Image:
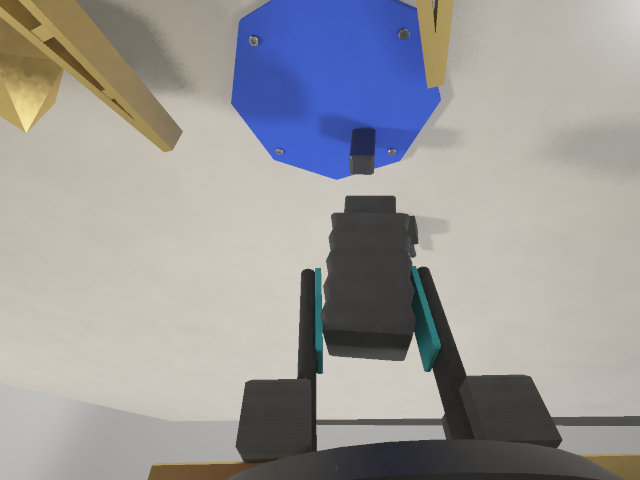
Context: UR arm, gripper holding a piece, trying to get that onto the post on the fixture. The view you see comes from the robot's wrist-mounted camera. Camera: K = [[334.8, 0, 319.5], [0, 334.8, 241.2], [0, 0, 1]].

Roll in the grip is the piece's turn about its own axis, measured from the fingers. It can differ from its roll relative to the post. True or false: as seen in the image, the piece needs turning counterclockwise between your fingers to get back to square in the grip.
False
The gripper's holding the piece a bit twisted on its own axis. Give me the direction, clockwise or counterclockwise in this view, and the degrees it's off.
Counterclockwise, 6°
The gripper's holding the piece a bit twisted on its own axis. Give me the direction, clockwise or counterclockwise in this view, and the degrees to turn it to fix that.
Clockwise, 6°
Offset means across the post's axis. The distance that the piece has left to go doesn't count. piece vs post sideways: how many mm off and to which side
4 mm, right
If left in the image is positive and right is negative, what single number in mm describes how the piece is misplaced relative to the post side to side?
-4 mm
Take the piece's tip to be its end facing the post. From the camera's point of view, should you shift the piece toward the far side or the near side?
The far side
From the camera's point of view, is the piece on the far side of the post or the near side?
The near side
